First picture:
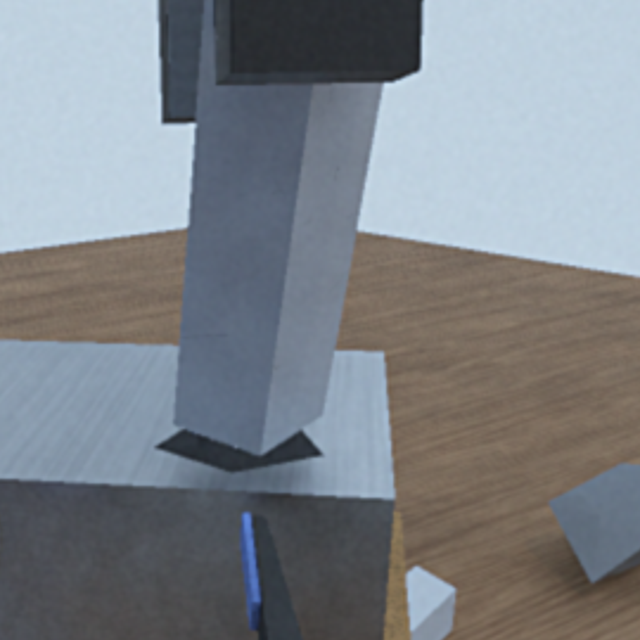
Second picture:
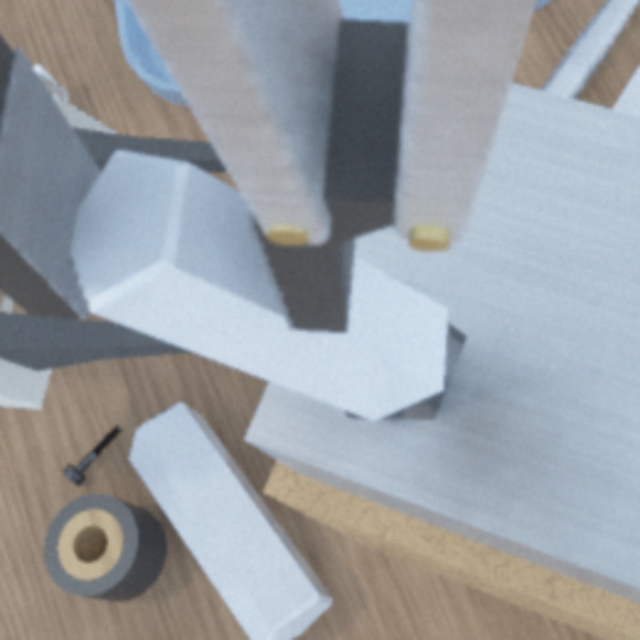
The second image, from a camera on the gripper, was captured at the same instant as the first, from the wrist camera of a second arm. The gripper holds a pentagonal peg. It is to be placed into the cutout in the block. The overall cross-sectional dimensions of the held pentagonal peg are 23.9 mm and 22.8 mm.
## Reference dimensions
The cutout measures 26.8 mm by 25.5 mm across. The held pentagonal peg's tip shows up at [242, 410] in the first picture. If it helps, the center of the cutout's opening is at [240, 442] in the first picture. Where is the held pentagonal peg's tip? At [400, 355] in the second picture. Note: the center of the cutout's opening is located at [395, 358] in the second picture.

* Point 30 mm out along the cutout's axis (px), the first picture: [245, 252]
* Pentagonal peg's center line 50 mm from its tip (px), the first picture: [280, 108]
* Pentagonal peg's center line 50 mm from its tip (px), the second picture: [217, 269]
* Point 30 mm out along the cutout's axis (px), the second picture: [356, 309]
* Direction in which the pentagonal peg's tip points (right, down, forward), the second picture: [0.52, 0.32, 0.79]
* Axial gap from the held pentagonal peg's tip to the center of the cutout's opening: 5 mm
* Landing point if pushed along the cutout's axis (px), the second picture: [405, 362]
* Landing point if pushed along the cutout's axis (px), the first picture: [242, 438]
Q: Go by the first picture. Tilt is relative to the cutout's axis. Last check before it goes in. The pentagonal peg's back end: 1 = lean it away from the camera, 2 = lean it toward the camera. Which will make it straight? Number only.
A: 1
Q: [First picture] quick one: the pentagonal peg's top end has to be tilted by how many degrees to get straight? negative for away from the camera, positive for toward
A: -21°
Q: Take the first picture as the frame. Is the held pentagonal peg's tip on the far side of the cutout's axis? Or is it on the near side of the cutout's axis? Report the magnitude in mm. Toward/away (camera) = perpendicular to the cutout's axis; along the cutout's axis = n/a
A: Far side, 2 mm
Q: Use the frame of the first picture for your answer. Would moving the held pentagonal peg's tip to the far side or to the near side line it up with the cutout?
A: Near side
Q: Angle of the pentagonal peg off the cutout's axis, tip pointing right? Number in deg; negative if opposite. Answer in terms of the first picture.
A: -4
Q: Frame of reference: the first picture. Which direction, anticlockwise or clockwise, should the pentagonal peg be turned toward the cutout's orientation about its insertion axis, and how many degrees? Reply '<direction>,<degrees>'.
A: clockwise,18
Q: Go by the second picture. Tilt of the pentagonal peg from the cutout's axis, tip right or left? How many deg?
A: Right, 21 degrees
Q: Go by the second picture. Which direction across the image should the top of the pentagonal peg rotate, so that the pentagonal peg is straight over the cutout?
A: Right
